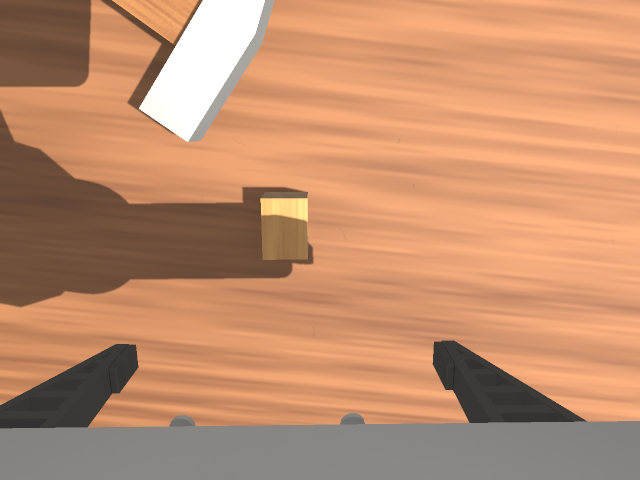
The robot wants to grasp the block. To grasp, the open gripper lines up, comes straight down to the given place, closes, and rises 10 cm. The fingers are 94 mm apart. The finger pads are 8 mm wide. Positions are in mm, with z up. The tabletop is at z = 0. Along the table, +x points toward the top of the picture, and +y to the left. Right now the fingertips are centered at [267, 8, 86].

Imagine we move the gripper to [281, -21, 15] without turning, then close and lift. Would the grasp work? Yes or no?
No

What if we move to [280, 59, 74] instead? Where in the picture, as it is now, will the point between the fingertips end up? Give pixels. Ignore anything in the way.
[135, 303]

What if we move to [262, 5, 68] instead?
[297, 343]

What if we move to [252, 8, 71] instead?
[289, 373]

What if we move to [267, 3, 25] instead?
[305, 289]

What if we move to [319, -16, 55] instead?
[357, 179]

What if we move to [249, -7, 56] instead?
[331, 361]

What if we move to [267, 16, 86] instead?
[261, 354]
